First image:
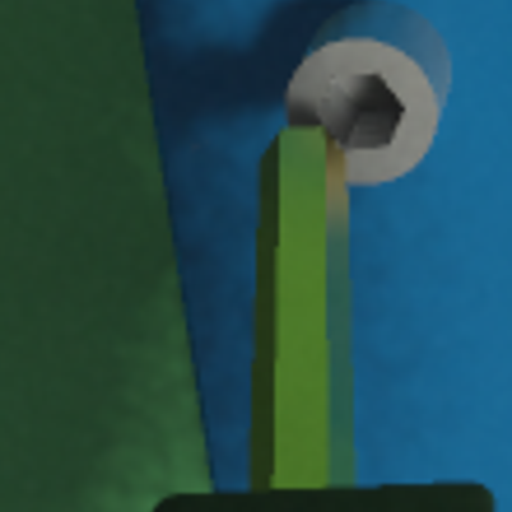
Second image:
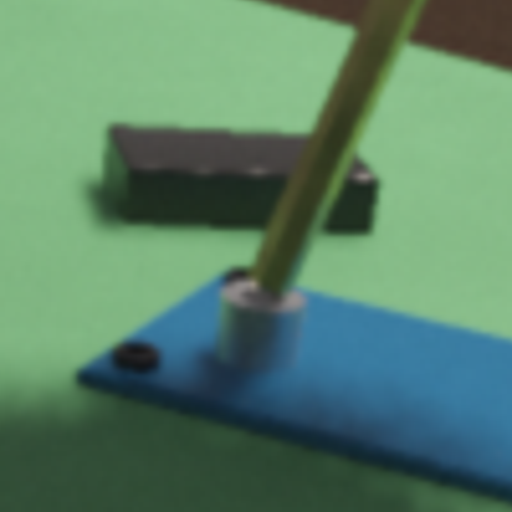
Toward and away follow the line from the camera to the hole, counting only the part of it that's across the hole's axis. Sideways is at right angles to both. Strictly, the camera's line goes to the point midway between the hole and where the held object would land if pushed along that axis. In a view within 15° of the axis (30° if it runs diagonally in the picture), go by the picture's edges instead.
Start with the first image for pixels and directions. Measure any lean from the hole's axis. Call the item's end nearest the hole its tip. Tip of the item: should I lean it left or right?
Right.

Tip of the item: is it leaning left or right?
Left.

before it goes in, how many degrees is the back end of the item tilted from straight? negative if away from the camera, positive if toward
-8°

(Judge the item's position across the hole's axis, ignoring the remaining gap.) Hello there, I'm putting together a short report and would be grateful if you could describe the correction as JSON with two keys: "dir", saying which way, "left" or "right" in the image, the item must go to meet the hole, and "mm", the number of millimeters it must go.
{"dir": "right", "mm": 2.4}

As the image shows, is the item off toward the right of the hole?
No

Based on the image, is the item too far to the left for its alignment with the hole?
Yes

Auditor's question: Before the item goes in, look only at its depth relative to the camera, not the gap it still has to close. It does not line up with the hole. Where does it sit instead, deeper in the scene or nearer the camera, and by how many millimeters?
Deeper in the scene, 3.4 mm

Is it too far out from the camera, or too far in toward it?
Too far out from the camera, 3.4 mm.

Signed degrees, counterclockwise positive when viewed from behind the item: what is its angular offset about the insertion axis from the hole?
-8

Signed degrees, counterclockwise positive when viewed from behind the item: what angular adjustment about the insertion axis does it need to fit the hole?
+8
